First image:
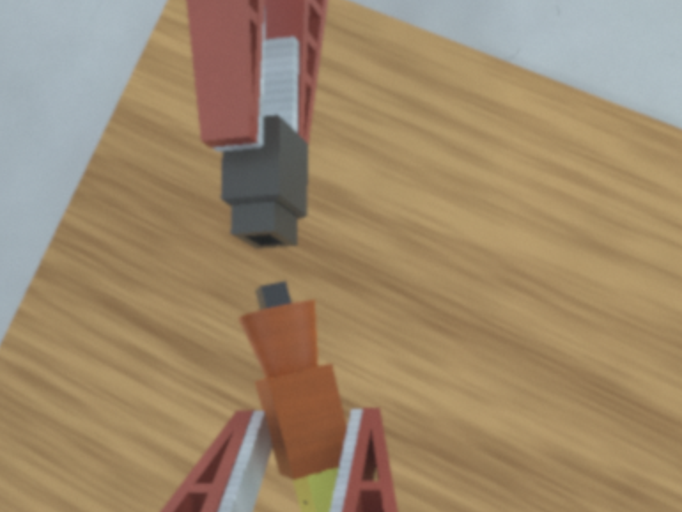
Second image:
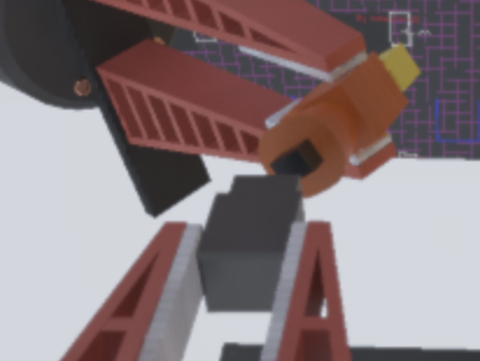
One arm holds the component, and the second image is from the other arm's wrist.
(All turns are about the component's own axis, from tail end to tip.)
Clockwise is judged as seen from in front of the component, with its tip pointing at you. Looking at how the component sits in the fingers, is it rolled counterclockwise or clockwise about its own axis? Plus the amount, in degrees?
counterclockwise, 25°
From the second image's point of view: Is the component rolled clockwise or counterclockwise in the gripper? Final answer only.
counterclockwise
